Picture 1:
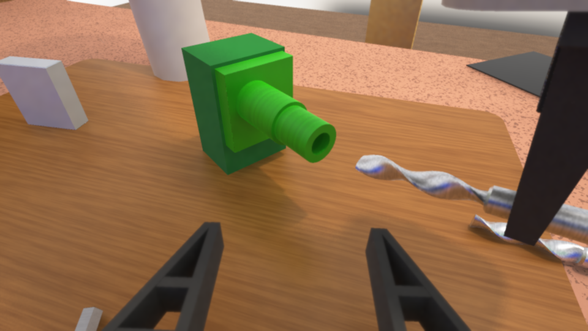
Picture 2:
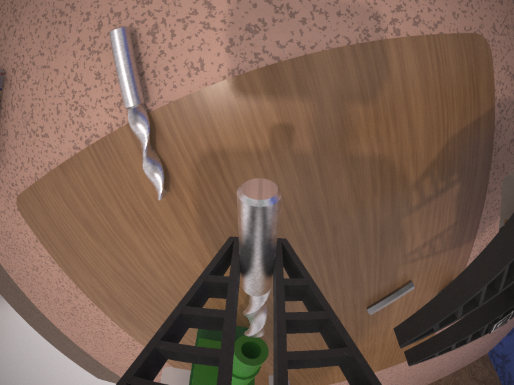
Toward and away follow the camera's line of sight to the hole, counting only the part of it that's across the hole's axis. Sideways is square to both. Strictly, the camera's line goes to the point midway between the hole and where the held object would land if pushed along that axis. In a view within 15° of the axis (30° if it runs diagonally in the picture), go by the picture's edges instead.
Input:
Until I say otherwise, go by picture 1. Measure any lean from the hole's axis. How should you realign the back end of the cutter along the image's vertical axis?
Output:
Tilt it down
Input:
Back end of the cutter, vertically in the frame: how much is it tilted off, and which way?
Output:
15°, up
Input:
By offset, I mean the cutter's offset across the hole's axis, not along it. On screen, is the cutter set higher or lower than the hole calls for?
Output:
higher
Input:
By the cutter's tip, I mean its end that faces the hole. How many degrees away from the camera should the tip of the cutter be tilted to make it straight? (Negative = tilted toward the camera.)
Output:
5°
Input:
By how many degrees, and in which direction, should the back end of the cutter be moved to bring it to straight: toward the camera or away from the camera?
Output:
5°, toward the camera
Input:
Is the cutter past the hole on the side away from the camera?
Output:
Yes
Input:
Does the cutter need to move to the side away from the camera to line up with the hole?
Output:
No
